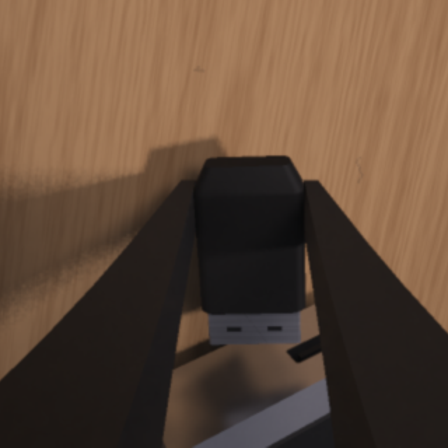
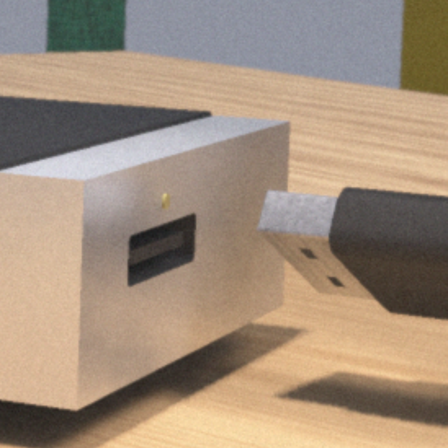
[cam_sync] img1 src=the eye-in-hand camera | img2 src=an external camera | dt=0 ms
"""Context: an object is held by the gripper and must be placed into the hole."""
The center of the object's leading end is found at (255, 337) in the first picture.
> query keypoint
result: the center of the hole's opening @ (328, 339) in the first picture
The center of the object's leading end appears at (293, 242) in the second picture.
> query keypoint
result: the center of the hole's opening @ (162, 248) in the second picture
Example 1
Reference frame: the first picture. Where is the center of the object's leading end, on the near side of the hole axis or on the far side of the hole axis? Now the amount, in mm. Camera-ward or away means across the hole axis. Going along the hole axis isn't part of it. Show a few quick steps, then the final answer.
The first picture: leading end at (255, 337), hole at (328, 339)
The second picture: leading end at (293, 242), hole at (162, 248)
Let g be the gap along the axis, d the offset away from the first picture's camera, and s the offset to the right in the first picture
s ≈ -19.2 mm
In the first picture it looks 2.2 mm out along the axis: 0.77 g + 0.63 d + 0.04 s = 2.2
In the second picture it looks -2.6 mm across the axis (down is positive): 0.97 d - 0.26 s = -2.6
Solving: g = 10.3 mm, d = -7.8 mm
Answer: Near side, 7.8 mm
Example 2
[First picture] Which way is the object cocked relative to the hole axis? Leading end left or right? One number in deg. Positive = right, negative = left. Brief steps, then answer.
Leading end at (255, 337)
30 mm back along its center line: (250, 232)
If it were straight, that would be at (237, 236)
The difference has a component of 13.1 px right
At about 4.07 px/mm, that's 13.1 / 4.07 = 3.2 mm
Its rear end leans asin(3.2 / 30) = 6° that way, so its leading end points left
Answer: -6
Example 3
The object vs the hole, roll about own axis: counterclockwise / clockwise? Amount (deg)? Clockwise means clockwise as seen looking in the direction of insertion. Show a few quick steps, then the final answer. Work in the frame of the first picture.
Across its leading end, its midline runs from (210, 338) to (300, 336)
Matched to the hole, that would run from (213, 352) to (294, 323)
So it's rolled about 28° clockwise
Answer: Clockwise, 28°
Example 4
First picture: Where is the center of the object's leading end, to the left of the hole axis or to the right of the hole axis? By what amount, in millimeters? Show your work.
Leading end at (255, 337), hole at (328, 339)
Gap along the axis ≈ 10.3 mm
Pushed straight in, it lands at (260, 369)
Its miss has a component of 70.9 px left
Scale that way ≈ 3.69 px/mm
Offset = 70.9 / 3.69 = 19.2 mm
Answer: Left, 19.2 mm
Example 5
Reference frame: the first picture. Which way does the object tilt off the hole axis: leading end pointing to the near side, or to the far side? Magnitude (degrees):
Near side, 2°
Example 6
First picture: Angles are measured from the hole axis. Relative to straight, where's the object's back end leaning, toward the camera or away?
It's leaning away from the camera.
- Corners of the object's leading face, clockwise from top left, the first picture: (211, 331), (299, 329), (301, 343), (209, 345)
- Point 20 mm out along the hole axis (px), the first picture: (320, 277)
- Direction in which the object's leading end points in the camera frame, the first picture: [0.04, 0.96, 0.27]
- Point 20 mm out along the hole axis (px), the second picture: (320, 265)
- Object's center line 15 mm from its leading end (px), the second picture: (404, 255)
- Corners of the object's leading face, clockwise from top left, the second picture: (266, 188), (328, 253), (319, 294), (255, 231)
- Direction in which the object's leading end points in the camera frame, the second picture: [-0.81, -0.06, 0.58]
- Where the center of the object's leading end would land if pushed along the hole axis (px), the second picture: (217, 235)
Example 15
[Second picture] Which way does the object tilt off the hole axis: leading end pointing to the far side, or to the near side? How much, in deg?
Far side, 7°
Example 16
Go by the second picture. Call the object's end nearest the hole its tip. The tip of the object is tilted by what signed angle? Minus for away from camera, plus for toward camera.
-7°
